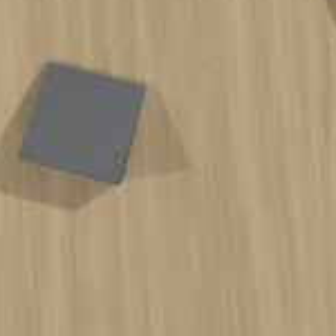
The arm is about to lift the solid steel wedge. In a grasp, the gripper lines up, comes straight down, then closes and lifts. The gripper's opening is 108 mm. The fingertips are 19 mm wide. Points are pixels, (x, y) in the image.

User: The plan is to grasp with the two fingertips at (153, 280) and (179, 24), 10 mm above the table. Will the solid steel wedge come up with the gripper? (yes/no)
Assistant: no
